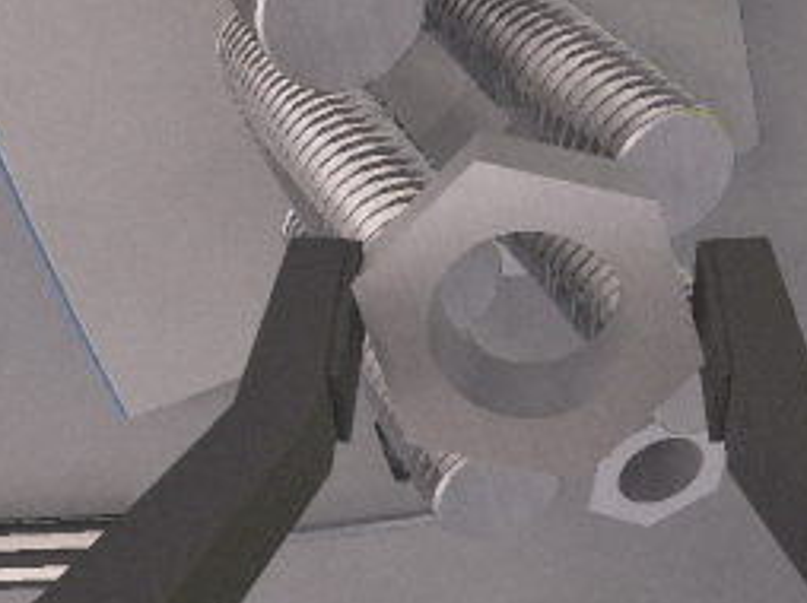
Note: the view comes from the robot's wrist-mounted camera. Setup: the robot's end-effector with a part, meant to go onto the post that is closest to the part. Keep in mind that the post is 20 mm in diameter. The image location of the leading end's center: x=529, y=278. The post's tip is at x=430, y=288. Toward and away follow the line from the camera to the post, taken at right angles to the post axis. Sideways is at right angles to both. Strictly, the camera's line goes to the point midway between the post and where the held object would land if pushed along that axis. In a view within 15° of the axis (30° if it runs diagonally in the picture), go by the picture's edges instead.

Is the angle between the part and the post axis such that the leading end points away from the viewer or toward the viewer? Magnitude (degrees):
28° away
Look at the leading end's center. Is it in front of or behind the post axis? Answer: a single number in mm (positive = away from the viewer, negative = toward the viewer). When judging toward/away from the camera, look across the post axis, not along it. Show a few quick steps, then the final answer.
Leading end at x=529, y=278, post at x=430, y=288
Gap along the axis ≈ 11.5 mm
Pushed straight on, it lands at x=489, y=229
Its miss has a component of 13.8 px toward the viewer
Scale that way ≈ 6.34 px/mm
Offset = 13.8 / 6.34 = 2.2 mm
Answer: -2.2
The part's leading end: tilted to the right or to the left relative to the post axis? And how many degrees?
12° right
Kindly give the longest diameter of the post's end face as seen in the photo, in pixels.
148
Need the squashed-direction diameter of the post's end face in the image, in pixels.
113
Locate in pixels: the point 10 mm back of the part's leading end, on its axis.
x=529, y=306
